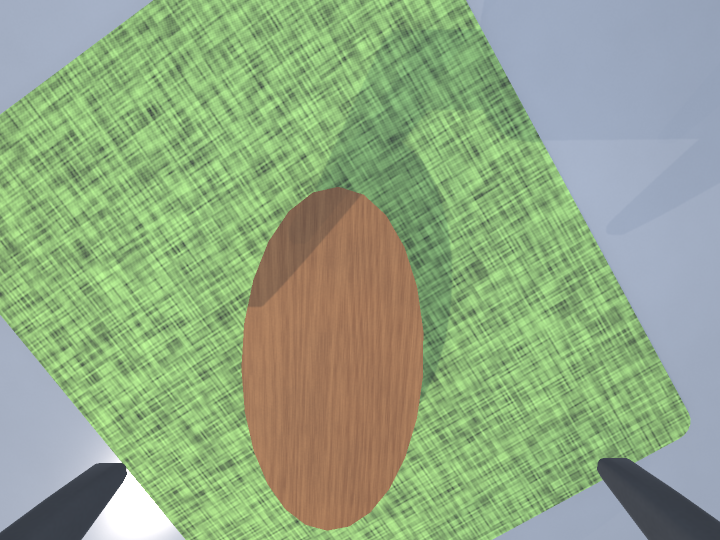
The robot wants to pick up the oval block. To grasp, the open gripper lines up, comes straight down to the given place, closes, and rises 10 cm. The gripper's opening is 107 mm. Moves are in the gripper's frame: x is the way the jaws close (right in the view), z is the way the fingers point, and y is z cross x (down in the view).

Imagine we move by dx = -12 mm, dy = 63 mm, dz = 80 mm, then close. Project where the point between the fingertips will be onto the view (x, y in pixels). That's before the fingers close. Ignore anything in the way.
(335, 477)

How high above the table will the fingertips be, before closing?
14 mm

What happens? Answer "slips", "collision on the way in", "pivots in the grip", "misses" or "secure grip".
slips

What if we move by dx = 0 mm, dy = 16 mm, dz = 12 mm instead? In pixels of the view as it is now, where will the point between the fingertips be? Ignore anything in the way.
(362, 490)

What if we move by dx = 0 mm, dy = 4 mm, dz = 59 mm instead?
(361, 372)

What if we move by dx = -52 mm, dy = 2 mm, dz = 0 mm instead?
(135, 477)
